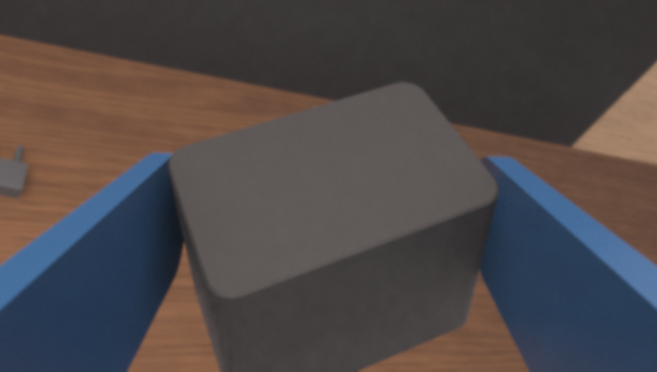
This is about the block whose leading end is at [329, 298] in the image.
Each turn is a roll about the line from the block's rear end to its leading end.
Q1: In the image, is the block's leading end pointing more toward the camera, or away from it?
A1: away

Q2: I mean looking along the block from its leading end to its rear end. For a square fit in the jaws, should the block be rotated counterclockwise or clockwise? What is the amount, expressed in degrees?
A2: 24° counterclockwise

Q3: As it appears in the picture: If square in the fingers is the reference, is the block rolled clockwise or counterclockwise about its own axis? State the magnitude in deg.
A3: 24° counterclockwise

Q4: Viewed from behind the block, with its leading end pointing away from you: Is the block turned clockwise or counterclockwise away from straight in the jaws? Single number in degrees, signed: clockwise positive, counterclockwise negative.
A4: -24

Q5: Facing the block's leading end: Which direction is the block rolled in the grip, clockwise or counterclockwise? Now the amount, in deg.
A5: 24° clockwise
